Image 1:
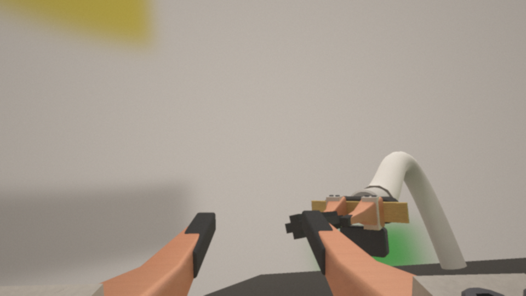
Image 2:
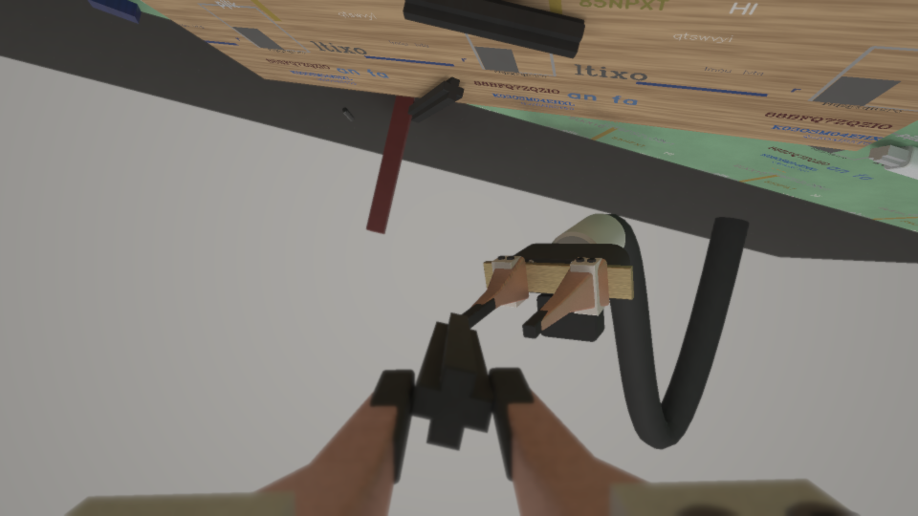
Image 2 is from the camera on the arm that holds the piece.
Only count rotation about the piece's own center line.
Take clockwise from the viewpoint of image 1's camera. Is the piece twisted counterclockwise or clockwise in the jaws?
counterclockwise
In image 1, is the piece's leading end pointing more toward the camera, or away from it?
toward
